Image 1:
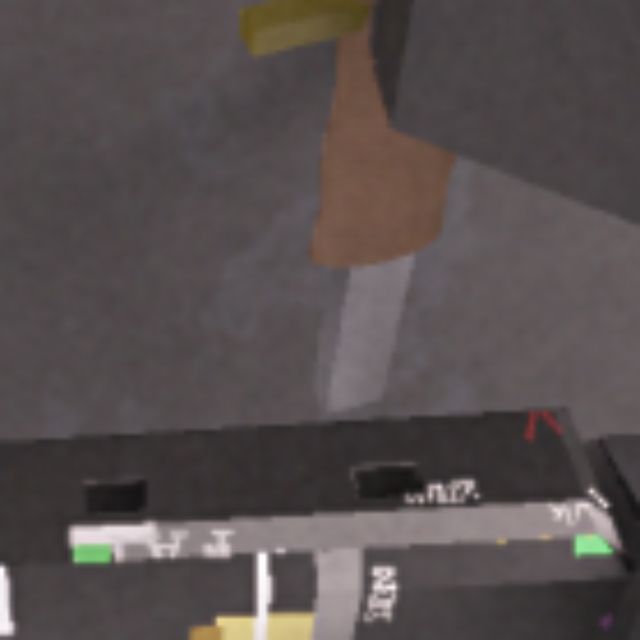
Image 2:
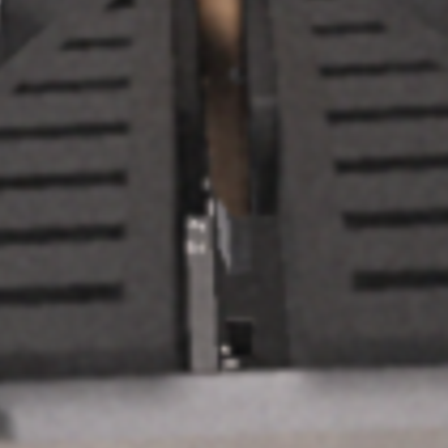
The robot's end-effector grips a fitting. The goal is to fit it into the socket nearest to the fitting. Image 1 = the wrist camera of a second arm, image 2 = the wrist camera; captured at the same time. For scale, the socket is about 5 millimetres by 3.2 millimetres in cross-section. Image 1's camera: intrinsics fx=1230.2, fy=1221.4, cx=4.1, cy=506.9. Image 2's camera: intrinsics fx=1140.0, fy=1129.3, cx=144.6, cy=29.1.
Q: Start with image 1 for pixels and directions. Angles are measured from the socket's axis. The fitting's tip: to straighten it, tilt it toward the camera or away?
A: Toward, by 2.4°.
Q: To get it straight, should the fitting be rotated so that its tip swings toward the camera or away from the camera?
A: Toward the camera
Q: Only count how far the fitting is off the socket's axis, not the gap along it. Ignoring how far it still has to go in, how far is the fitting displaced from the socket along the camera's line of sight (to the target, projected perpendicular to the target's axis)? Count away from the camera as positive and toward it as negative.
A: -2.0 mm
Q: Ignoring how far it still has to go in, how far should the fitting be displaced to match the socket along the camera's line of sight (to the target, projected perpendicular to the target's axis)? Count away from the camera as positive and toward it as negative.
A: +2.0 mm
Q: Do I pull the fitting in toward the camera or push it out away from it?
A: Push it out away from the camera, 2.0 mm.
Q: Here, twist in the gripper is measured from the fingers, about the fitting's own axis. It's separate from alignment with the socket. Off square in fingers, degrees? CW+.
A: -15.0°
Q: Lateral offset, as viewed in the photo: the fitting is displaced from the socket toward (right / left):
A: Left
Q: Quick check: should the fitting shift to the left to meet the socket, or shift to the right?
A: It should shift to the right.
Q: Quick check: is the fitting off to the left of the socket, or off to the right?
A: It's off to the left.
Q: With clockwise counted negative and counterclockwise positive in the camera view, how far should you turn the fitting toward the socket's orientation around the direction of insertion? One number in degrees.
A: -15.0°
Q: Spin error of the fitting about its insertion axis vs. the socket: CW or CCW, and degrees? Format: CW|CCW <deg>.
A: CCW 15.0
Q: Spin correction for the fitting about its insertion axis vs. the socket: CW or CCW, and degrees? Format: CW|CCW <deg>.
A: CW 15.0
